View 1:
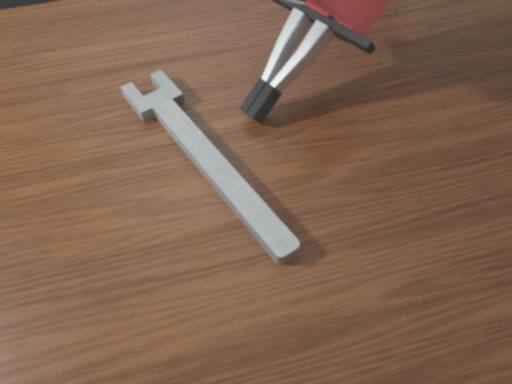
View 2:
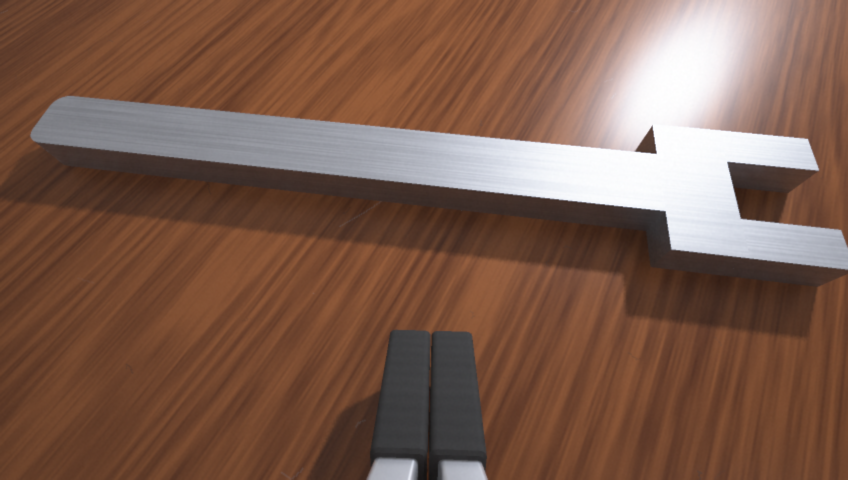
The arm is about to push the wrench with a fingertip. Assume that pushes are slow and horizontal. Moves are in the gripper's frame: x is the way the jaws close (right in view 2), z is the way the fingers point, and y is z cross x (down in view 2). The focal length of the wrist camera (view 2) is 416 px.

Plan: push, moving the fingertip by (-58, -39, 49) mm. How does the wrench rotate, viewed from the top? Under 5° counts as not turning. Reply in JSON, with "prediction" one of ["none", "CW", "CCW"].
{"prediction": "CW"}
